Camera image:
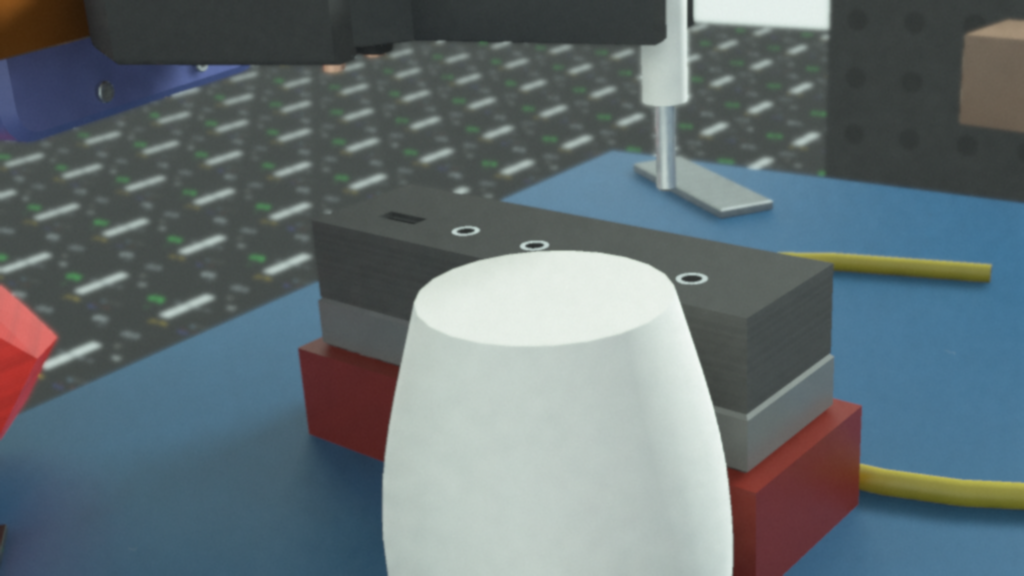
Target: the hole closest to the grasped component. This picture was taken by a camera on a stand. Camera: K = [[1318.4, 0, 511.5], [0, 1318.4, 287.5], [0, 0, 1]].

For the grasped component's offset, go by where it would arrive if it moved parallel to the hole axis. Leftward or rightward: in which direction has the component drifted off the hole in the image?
Leftward
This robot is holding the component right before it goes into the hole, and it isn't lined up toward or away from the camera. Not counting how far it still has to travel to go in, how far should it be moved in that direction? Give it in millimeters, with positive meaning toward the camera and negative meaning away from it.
+1.1 mm
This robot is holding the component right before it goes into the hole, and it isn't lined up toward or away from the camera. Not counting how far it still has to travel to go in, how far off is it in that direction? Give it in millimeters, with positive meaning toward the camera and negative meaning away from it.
-1.1 mm
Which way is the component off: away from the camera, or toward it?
away
